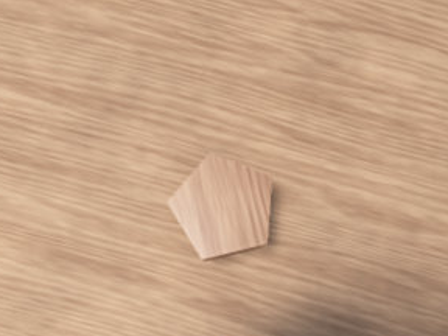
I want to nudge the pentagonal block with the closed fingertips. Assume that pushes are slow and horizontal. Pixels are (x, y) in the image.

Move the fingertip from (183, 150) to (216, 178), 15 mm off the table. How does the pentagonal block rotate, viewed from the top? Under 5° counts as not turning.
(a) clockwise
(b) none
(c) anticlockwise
a
